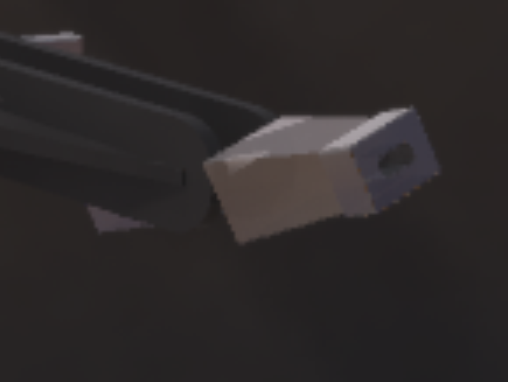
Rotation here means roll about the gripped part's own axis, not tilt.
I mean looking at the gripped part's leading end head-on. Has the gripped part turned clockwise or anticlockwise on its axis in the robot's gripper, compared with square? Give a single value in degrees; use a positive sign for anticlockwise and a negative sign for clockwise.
18
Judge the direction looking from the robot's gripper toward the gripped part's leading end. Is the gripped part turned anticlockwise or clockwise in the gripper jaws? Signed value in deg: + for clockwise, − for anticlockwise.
18
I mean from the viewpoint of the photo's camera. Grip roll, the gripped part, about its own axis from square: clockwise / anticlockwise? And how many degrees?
Anticlockwise, 18 deg
